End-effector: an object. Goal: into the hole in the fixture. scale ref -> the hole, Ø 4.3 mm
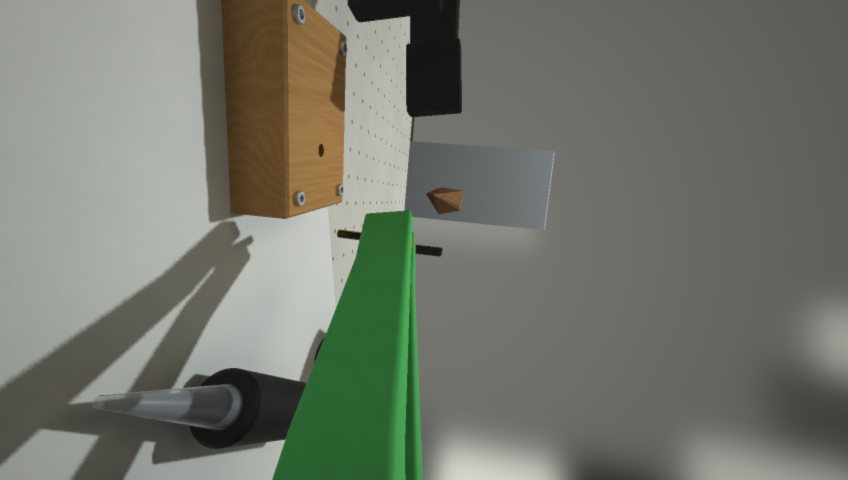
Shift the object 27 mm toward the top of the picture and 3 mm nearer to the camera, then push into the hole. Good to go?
Not yet. Tilt the object's tail end 7° further from the camera, pivoting on its tip. Then make that move, and push it straight in.
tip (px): [338, 233]
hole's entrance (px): [321, 150]
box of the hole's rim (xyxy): [318, 143, 323, 157]
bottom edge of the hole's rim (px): [320, 157]
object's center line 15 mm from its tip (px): [379, 238]
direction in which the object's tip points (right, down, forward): [-0.96, -0.12, 0.26]
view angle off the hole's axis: 65°
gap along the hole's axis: 7 mm
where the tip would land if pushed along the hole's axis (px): [320, 231]
